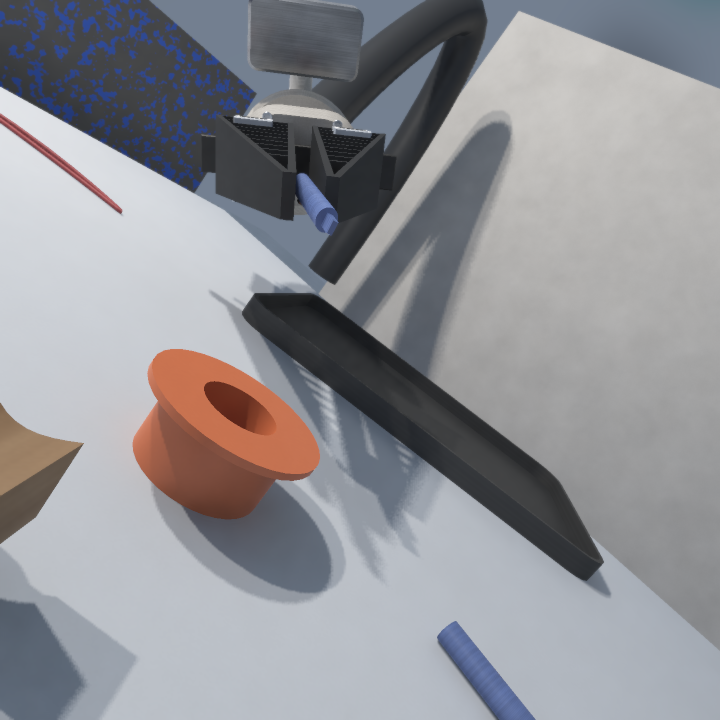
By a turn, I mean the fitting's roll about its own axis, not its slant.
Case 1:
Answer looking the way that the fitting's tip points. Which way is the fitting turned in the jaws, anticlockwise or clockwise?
anticlockwise
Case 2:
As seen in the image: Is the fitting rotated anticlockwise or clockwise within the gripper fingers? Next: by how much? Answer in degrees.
clockwise, 23°
